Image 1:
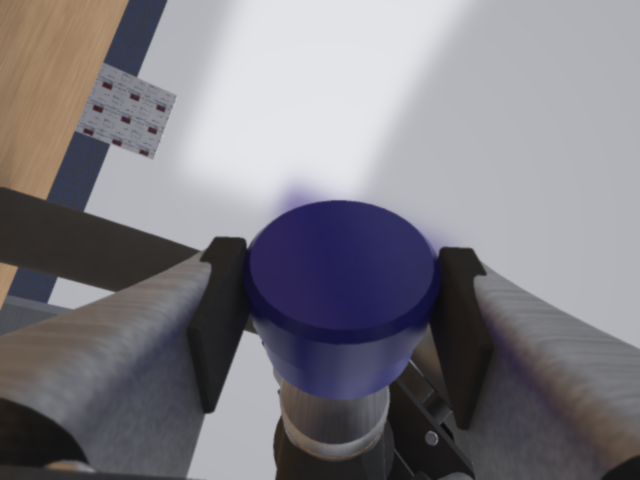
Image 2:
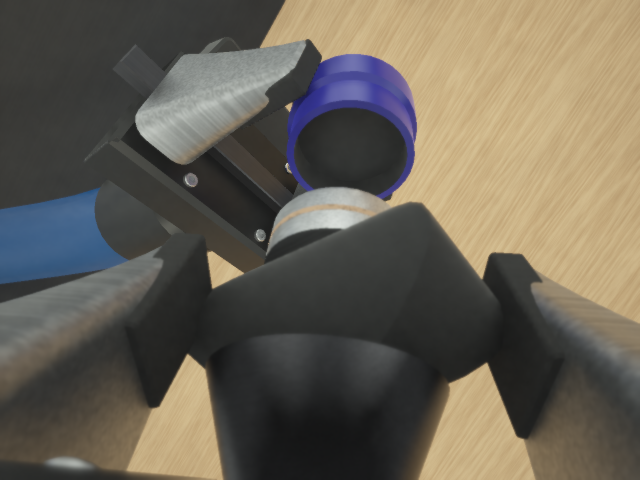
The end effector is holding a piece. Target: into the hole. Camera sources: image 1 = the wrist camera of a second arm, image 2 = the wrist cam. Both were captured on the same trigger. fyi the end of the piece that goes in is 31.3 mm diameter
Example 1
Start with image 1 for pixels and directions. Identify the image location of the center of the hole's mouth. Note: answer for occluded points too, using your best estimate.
(338, 326)
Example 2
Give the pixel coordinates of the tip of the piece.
(334, 388)
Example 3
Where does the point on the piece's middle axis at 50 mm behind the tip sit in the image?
(333, 454)
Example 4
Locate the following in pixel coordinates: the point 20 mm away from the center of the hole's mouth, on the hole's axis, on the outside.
(336, 369)
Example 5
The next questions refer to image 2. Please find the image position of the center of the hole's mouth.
(349, 159)
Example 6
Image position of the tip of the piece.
(339, 234)
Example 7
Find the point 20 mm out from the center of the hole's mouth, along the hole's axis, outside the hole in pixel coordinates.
(346, 209)
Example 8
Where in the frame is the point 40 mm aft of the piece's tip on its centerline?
(323, 412)
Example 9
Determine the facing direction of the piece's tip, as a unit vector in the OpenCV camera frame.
[0.09, -0.76, 0.65]
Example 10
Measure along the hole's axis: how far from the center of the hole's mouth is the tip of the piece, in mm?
26.9 mm
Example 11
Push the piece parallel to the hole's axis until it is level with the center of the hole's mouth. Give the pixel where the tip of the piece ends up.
(344, 163)
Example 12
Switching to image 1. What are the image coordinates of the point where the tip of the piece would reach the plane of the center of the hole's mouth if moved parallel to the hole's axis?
(336, 333)
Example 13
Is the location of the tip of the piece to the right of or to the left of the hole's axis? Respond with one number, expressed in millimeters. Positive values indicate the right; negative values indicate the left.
-0.5
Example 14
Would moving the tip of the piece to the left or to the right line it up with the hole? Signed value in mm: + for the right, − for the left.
+0.5
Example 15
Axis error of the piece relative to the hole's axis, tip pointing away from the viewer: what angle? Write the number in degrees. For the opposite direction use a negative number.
+1
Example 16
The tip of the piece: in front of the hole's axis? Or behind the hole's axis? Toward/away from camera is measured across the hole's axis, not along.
in front
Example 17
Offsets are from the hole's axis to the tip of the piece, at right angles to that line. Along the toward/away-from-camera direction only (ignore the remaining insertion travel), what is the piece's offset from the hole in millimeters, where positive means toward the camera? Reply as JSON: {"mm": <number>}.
{"mm": 2.0}
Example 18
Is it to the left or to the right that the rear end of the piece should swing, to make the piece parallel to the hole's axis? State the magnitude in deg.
left, 1°
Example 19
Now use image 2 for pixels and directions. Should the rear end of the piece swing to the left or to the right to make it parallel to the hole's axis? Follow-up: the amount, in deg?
right, 1°
